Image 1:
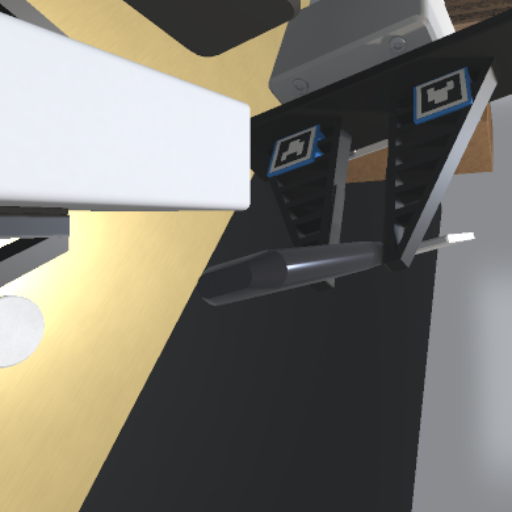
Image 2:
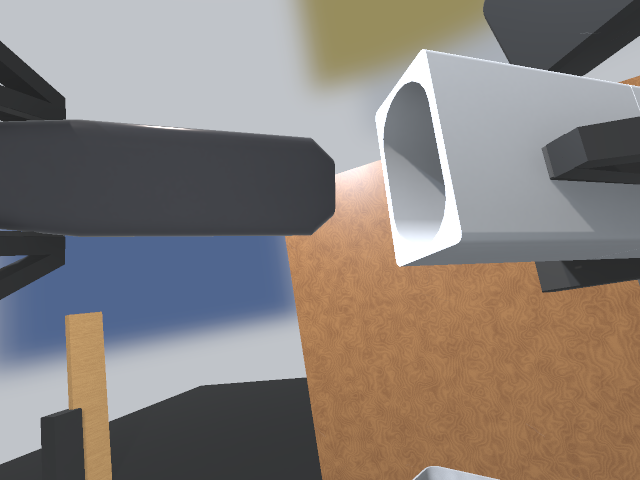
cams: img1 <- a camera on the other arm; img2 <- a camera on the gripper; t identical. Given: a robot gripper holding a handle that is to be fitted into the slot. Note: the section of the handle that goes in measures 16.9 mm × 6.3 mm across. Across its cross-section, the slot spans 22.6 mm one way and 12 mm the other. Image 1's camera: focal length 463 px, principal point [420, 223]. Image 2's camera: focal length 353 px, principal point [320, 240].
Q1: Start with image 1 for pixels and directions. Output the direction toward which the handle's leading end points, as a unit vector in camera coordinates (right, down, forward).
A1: [-0.31, 0.00, -0.95]
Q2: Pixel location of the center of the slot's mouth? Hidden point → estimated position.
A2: [176, 160]
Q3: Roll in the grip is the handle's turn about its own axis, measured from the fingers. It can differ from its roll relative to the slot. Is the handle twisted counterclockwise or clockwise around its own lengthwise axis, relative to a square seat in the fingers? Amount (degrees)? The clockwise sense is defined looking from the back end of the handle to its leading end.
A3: 0°
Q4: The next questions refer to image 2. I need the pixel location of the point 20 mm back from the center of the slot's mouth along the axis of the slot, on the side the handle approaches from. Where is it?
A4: [257, 155]
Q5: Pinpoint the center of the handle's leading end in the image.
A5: [331, 187]
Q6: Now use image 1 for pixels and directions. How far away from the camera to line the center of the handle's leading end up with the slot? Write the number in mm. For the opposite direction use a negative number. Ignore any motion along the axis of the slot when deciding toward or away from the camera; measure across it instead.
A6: 4.2
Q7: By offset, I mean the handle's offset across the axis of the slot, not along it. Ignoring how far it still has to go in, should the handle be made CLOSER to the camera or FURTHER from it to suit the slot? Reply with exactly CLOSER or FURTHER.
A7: FURTHER
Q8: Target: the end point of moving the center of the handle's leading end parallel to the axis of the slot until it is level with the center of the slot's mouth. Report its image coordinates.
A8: [199, 285]
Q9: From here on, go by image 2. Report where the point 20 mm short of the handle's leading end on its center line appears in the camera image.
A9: [213, 183]
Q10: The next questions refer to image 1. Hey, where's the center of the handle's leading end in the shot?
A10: [223, 281]
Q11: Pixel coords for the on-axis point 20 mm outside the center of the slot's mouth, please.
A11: [264, 174]
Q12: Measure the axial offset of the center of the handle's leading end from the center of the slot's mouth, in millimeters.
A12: 4.7 mm
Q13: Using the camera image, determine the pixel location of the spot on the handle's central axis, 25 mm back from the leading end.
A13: [312, 266]
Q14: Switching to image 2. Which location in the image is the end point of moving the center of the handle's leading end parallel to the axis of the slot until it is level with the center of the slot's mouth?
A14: [356, 188]
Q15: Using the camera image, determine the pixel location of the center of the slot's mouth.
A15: [409, 164]
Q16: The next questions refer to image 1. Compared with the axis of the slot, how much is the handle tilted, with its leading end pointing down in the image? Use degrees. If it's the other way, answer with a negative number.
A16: 0
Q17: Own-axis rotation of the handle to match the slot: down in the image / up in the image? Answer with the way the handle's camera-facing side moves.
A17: down
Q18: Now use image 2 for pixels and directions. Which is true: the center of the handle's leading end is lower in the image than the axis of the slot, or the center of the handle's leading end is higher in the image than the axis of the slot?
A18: lower
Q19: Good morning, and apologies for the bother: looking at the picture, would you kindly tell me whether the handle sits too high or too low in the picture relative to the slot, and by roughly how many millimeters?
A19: Too low, by 4.0 mm
